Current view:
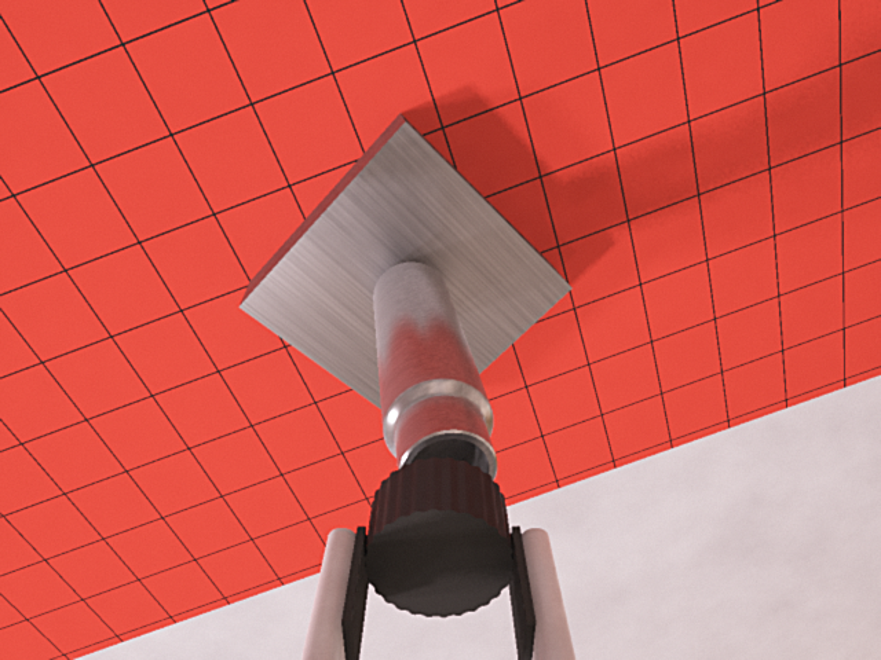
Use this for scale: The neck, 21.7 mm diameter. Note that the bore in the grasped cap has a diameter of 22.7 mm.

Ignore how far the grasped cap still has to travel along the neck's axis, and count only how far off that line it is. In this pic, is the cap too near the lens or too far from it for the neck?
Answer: Too near
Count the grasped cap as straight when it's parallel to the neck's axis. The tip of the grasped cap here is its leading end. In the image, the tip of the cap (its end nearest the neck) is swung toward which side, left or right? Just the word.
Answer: right
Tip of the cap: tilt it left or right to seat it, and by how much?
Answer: Left by 7°
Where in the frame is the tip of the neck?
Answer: (448, 472)
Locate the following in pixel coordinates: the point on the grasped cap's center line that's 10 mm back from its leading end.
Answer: (439, 550)
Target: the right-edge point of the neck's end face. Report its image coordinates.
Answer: (495, 462)
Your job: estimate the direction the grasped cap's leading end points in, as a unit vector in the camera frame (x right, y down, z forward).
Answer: [0.00, -0.44, 0.90]
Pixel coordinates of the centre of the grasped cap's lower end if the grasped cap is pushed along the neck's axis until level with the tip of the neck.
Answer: (432, 473)
